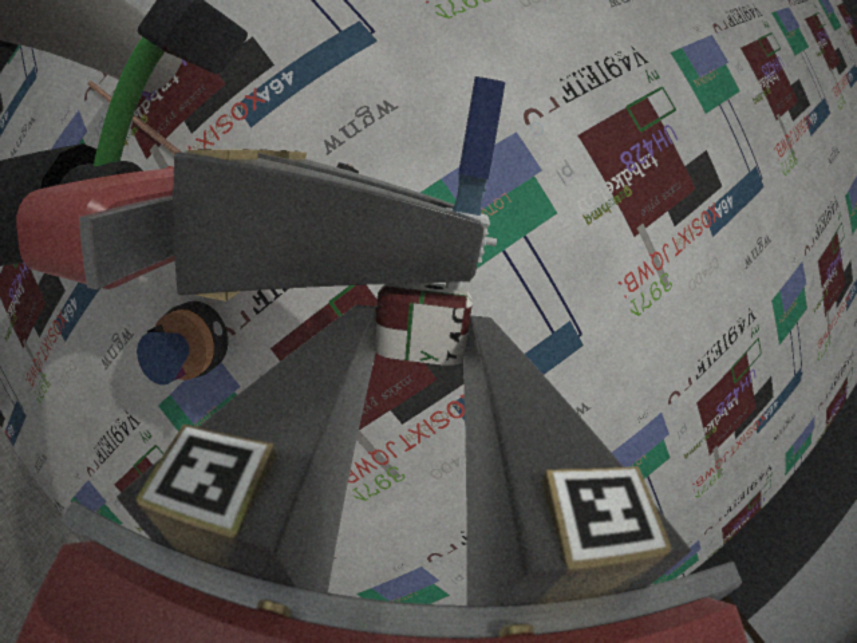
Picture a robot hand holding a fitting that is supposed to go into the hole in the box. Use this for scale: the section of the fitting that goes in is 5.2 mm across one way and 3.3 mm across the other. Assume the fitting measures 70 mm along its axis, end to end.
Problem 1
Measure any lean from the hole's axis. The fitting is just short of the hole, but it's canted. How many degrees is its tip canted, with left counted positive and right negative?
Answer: +3°
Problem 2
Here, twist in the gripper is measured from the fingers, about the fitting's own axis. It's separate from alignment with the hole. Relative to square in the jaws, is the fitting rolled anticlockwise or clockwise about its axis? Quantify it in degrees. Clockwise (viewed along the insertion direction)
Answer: Can't tell exactly from this view: somewhere between 16° clockwise and 25° anticlockwise. A closer look or another angle would help.
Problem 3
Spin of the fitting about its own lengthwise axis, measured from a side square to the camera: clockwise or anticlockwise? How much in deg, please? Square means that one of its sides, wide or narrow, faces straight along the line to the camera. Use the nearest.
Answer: Can't tell exactly from this view: probably between 15° clockwise and 26° anticlockwise. I'd look again from closer, or from another side.
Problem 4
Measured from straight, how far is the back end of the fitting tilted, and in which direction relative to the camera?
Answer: 3°, toward the camera
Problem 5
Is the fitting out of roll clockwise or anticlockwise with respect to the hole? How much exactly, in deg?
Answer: Can't tell exactly from this view: probably between 27° clockwise and 14° anticlockwise. I'd look again from closer, or from another side.
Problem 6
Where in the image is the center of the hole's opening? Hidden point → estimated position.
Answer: [434, 287]
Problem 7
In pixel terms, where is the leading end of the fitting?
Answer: [452, 288]
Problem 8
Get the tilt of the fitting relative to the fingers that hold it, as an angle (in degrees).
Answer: 90
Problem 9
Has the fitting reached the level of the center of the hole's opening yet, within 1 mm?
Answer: Yes
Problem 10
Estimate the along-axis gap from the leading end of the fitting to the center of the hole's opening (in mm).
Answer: 0.3
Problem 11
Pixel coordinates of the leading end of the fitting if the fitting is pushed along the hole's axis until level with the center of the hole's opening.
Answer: [452, 289]
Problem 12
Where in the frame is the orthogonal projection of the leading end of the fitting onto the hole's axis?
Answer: [434, 286]
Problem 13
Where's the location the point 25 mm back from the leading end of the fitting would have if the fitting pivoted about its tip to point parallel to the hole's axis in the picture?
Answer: [461, 214]
